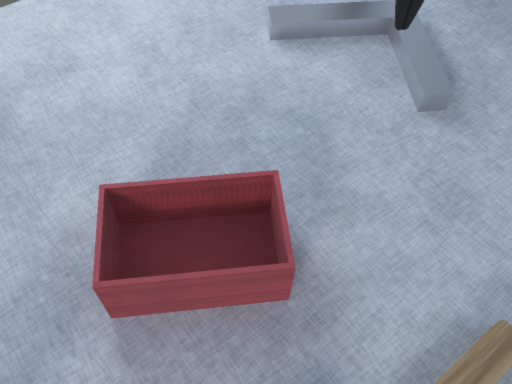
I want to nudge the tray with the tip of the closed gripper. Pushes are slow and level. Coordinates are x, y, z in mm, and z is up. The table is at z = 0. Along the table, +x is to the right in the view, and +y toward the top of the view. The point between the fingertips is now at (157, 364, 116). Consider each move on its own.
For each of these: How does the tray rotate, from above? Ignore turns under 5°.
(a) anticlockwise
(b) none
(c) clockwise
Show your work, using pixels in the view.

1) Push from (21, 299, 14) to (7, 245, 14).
Center of mass: (196, 247)
Path: (224, 172) to (206, 226)
The line of the push goes through the center of mass.
That leaves almost no lever to turn it.
Answer: b

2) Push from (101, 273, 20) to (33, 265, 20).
Center of mass: (196, 247)
Path: (321, 194) to (238, 202)
Looking along the push, its line passes 38 mm right of the center of mass.
Pushing on the right turns it counterclockwise.
Answer: a

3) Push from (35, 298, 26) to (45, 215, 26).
Center of mass: (196, 247)
Path: (241, 164) to (253, 253)
Looking along the push, its line passes 42 mm left of the center of mass.
Pushing on the left turns it clockwise.
Answer: c

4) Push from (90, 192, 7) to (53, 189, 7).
Center of mass: (196, 247)
Path: (312, 293) to (263, 296)
Looking along the push, its line passes 37 mm left of the center of mass.
Pushing on the left turns it clockwise.
Answer: c

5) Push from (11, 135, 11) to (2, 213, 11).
Center of mass: (196, 247)
Path: (203, 368) to (197, 264)
Looking along the push, its line passes 1 mm left of the center of mass.
That leaves almost no lever to turn it.
Answer: b

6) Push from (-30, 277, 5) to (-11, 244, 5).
Center of mass: (196, 247)
Path: (164, 198) to (184, 232)
The line of the push goes through the center of mass.
That leaves almost no lever to turn it.
Answer: b
